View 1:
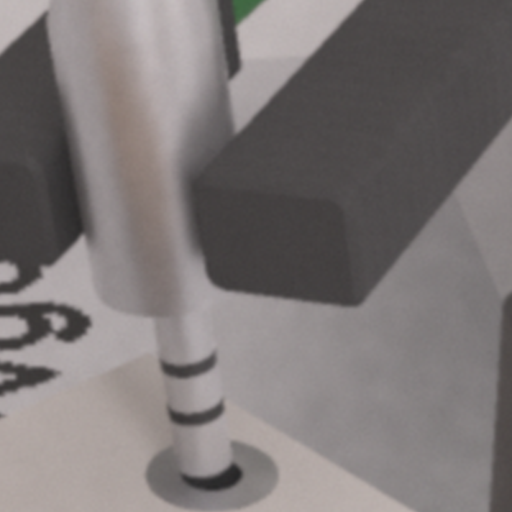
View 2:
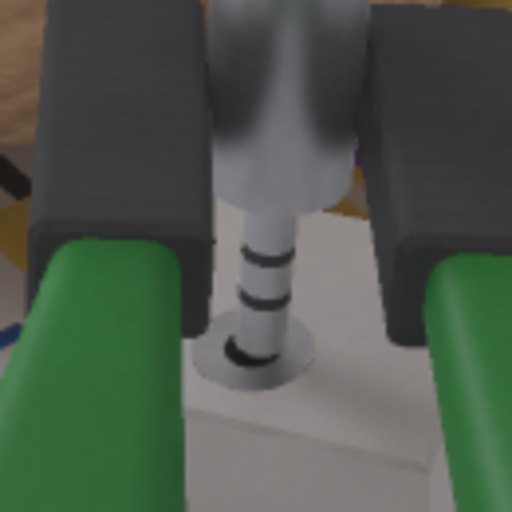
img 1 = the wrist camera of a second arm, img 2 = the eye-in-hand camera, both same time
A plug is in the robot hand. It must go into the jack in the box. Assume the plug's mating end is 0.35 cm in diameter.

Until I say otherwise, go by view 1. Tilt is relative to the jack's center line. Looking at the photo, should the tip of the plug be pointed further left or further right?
It should be pointed further left.
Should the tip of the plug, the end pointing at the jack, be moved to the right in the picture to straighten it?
No
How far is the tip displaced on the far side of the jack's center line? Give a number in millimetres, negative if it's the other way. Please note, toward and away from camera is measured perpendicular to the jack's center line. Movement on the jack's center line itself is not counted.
0.4
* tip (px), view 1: (205,467)
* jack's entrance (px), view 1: (211,474)
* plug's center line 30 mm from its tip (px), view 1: (135,37)
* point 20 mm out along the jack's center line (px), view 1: (211,192)
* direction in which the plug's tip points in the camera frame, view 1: [0.17, 0.86, 0.48]
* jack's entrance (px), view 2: (252,348)
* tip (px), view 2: (259,346)
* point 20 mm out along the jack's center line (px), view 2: (237,106)
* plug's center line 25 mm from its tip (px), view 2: (288,23)
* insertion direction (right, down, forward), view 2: [0.07, 0.85, 0.52]
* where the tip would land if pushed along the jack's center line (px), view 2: (259,349)
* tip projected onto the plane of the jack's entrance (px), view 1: (205,471)
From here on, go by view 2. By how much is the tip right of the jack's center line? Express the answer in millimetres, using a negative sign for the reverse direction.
0.5
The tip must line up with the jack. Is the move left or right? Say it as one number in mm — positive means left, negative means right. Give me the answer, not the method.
0.5
